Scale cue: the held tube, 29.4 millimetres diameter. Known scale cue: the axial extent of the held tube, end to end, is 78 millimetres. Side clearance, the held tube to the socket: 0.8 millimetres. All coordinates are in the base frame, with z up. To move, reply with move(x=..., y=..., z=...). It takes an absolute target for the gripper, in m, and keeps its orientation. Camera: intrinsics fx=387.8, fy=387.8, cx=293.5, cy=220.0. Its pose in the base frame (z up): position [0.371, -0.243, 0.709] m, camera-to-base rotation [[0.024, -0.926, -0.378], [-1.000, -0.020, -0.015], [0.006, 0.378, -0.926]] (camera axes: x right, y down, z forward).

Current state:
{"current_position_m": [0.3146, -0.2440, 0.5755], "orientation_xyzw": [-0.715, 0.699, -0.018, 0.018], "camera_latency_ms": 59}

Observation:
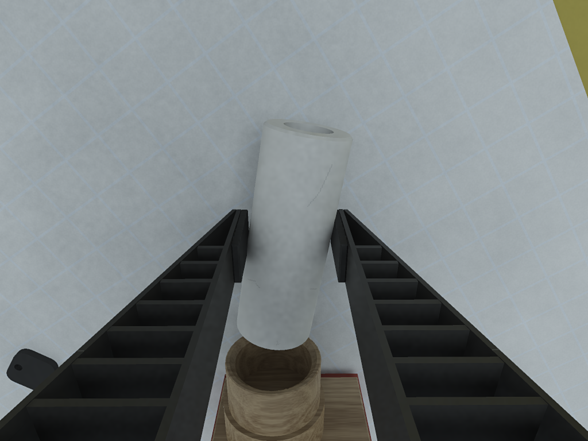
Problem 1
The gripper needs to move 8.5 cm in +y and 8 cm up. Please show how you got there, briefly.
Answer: Now at [0.3146, -0.2440, 0.5755]
Move by [0.0000, 0.0850, 0.0800]
x: 0.3146 + 0.0000 = 0.3146
y: -0.2440 + 0.0850 = -0.1590
z: 0.5755 + 0.0800 = 0.6555
Answer: move(x=0.3146, y=-0.1590, z=0.6555)
